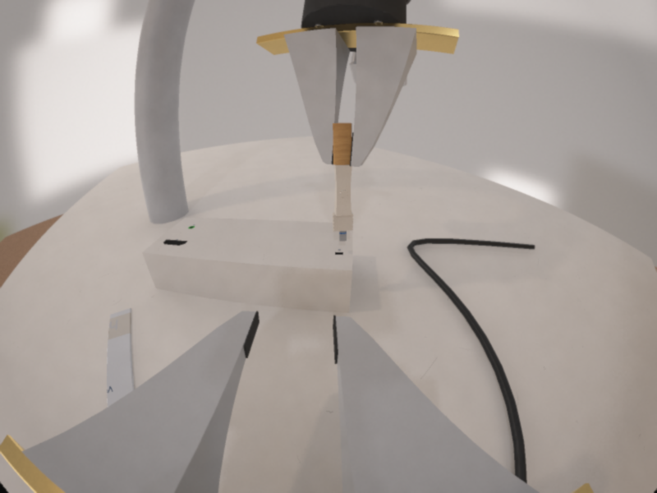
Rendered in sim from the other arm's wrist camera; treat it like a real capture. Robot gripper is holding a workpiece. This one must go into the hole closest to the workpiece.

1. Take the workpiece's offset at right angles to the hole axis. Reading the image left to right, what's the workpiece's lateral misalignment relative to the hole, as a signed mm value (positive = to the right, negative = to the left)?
+2.1 mm
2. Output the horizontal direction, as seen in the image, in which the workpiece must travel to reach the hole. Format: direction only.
left
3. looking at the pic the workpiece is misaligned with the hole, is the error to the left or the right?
to the right
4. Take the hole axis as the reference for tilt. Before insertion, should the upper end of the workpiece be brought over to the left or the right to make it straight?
right
